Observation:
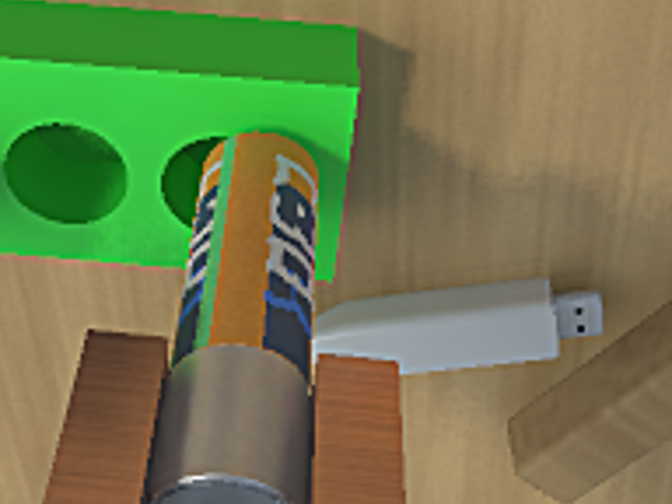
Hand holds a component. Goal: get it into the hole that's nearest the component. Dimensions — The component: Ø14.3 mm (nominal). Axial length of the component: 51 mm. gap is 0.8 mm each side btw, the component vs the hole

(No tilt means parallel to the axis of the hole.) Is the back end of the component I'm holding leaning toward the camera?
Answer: No.
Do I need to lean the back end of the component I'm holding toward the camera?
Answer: Yes.
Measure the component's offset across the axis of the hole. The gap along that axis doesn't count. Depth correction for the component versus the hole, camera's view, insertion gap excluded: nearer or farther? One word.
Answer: farther
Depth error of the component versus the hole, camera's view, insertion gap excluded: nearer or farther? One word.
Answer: nearer
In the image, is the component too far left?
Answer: No
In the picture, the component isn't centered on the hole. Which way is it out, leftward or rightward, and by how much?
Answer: Rightward, 4 mm
